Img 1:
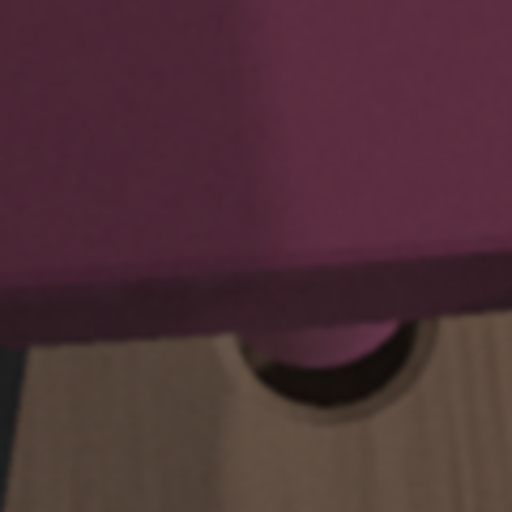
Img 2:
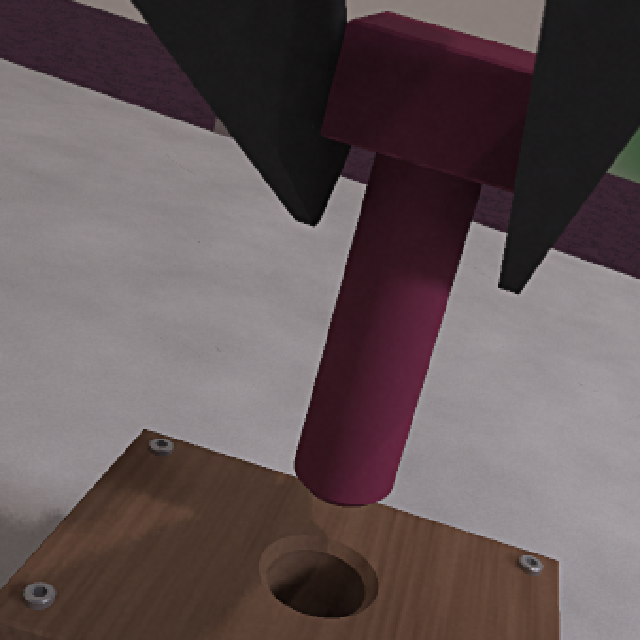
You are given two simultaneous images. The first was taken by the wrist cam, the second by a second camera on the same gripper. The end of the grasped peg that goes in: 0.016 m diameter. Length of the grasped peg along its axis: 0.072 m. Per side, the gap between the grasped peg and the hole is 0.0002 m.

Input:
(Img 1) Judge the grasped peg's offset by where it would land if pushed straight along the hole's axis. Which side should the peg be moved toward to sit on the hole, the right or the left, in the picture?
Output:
right
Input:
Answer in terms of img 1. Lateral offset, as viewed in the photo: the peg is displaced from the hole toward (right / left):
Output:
Left
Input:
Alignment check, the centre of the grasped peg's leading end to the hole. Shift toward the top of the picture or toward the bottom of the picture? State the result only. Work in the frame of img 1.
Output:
down
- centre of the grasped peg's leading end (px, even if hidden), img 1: (313, 267)
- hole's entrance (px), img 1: (325, 312)
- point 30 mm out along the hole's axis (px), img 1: (320, 239)
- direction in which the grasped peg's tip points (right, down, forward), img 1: [0.00, 0.34, 0.94]
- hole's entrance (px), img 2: (319, 574)
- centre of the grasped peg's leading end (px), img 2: (340, 484)
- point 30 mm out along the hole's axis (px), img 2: (365, 409)
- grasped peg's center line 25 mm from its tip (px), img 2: (380, 341)
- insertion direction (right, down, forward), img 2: [-0.26, 0.93, 0.24]
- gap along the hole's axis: 16 mm
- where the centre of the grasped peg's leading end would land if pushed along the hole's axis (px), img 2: (316, 570)
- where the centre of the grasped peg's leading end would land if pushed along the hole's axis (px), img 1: (317, 304)
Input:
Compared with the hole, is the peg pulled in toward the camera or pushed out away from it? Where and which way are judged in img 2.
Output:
Pushed out
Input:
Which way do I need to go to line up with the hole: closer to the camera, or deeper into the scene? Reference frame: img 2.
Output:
Closer to the camera.
